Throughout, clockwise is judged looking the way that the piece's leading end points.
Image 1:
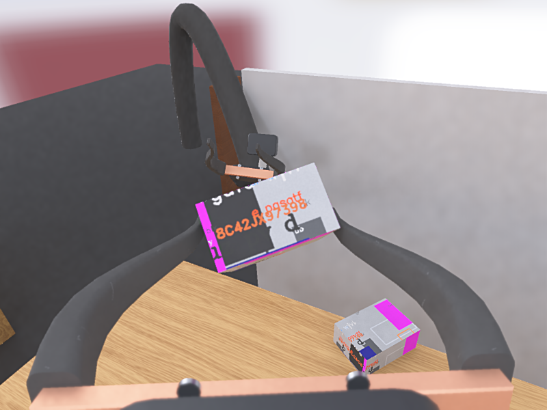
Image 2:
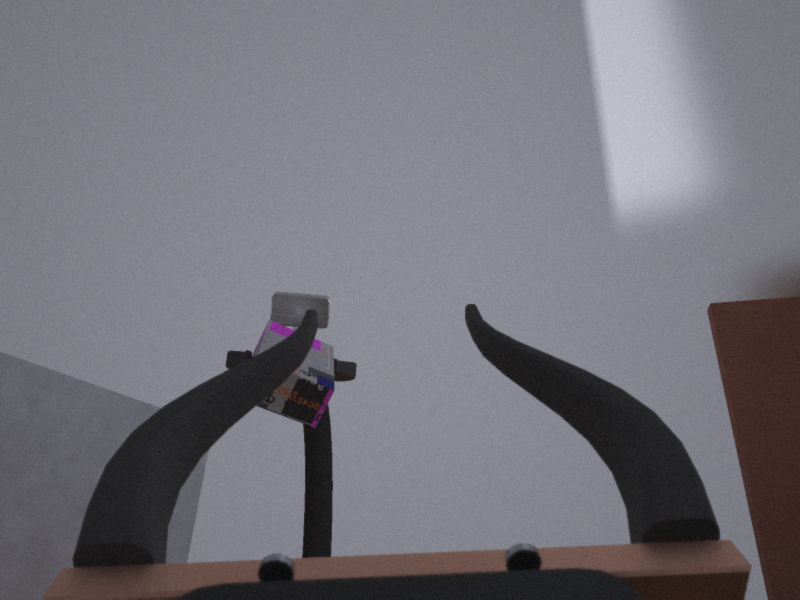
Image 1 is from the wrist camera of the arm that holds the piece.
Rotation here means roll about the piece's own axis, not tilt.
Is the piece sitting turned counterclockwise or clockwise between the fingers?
counterclockwise
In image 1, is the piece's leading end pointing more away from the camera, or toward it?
away
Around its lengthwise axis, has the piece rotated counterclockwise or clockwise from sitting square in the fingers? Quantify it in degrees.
counterclockwise, 18 deg
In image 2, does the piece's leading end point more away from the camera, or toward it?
toward
